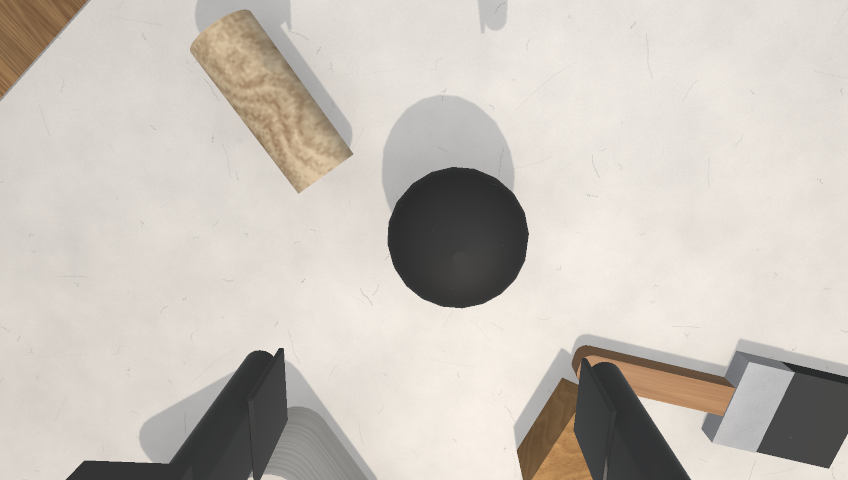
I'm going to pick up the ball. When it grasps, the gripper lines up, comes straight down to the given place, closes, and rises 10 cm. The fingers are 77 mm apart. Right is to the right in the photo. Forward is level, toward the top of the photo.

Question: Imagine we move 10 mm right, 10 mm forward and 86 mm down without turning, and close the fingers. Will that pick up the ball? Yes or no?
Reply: No
